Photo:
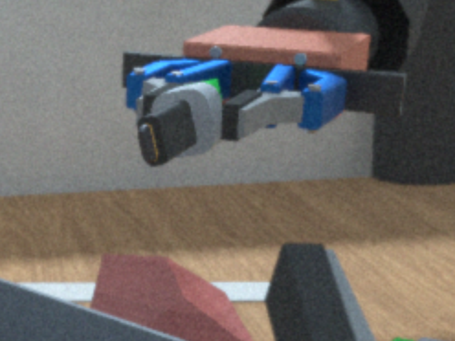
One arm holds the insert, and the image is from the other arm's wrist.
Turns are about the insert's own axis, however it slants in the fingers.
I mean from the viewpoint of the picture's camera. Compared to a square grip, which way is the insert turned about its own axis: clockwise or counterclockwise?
Counterclockwise
